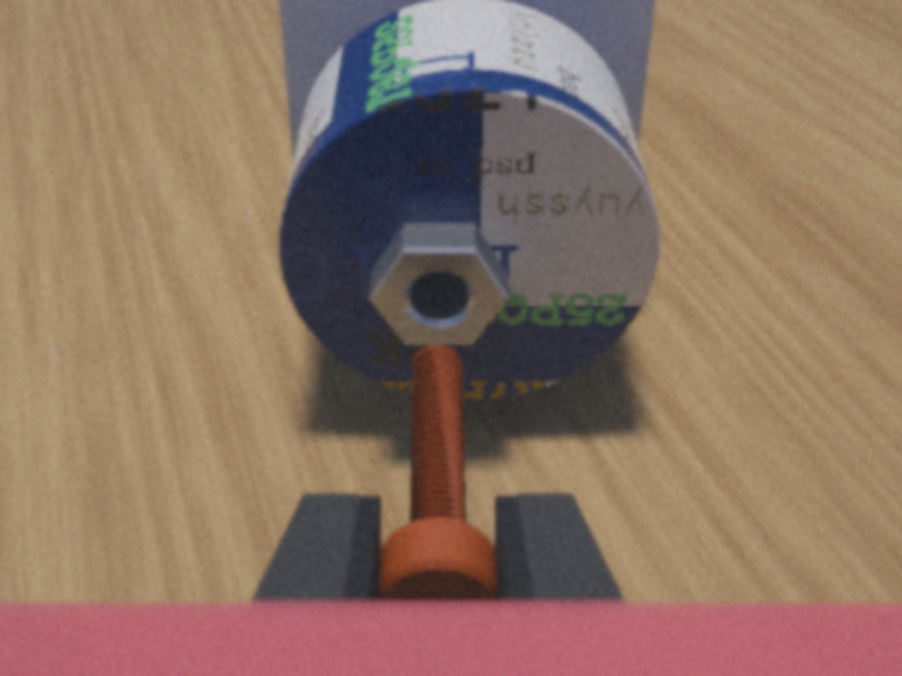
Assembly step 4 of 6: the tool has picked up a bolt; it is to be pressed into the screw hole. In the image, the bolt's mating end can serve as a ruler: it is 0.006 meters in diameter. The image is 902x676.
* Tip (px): (437, 362)
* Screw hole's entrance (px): (439, 299)
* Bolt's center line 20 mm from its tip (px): (437, 487)
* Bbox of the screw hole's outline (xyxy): [409, 275, 469, 323]
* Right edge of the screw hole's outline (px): (469, 299)
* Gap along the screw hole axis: 8.5 mm
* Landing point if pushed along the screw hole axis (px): (437, 318)
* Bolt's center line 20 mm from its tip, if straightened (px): (437, 486)
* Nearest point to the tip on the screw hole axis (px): (439, 343)

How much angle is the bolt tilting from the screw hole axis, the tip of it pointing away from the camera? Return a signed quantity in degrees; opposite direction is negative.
0

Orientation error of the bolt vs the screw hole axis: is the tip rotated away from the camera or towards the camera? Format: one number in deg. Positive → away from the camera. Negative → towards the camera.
0

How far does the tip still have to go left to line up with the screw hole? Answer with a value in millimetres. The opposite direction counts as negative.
-0.2

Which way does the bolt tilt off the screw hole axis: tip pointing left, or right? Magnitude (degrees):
0 degrees

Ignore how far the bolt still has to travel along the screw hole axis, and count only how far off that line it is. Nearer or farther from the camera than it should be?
farther

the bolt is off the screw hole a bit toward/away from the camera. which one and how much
away, 3.0 mm
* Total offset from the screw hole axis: 3.0 mm
